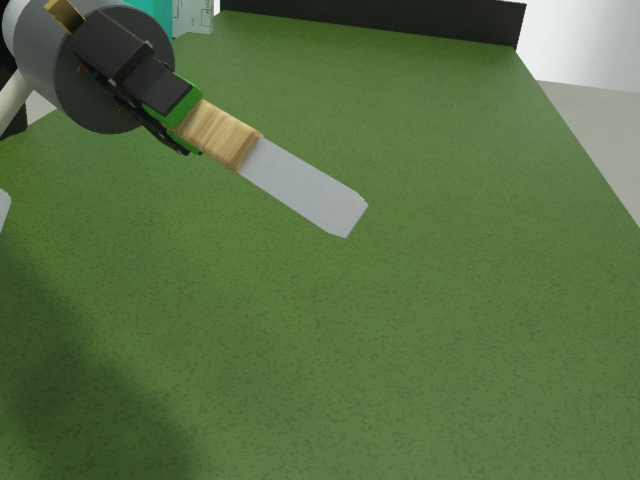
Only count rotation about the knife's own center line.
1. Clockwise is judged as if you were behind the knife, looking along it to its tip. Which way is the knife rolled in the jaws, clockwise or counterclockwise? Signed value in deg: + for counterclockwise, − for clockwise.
-10

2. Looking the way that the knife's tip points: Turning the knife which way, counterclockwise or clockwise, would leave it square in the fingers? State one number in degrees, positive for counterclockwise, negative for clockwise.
10
